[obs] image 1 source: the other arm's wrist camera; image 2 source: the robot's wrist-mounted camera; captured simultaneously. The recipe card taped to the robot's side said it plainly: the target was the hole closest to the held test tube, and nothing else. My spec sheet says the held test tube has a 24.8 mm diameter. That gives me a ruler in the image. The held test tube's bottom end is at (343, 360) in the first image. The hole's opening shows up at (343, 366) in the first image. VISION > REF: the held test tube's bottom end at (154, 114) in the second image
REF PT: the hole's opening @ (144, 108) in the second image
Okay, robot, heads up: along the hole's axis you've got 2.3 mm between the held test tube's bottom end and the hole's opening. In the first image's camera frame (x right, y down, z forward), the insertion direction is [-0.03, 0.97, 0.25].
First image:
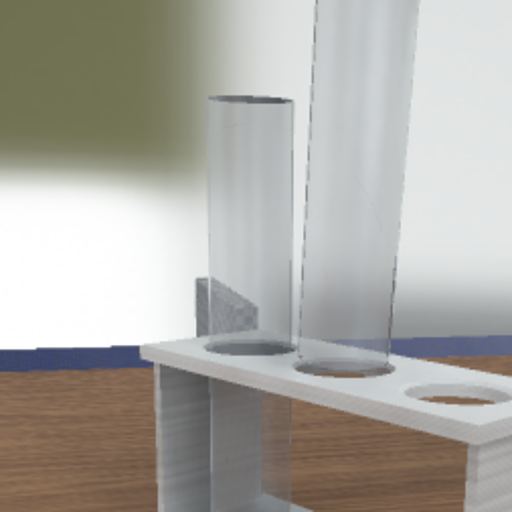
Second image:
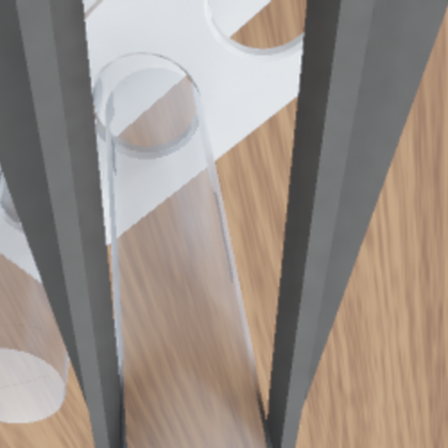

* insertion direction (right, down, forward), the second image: [0.00, -0.78, 0.62]
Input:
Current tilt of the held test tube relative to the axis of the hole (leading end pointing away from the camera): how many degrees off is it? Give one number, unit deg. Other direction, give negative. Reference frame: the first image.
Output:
5.2
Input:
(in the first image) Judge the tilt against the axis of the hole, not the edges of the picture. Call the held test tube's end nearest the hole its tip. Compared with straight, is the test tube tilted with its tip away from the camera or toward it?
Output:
It's tilted with its tip away from the camera.
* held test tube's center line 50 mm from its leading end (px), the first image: (356, 169)
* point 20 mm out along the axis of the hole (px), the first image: (345, 293)
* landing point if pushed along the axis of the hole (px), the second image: (154, 109)
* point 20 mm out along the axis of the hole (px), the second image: (141, 153)
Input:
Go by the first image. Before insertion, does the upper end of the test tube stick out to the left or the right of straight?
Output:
right
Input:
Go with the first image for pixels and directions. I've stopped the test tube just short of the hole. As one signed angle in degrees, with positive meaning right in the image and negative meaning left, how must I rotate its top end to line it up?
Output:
-2.4°
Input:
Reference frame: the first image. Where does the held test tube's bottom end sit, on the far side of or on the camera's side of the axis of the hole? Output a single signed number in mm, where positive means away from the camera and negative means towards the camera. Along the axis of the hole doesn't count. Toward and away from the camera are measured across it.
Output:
-3
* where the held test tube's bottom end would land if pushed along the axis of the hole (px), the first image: (342, 368)
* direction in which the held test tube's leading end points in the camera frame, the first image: [-0.07, 0.94, 0.33]
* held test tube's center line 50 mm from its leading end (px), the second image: (169, 234)
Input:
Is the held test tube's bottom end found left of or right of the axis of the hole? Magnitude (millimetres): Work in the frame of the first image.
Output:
0 mm
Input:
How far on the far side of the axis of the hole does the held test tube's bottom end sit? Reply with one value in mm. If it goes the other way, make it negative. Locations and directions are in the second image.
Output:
0
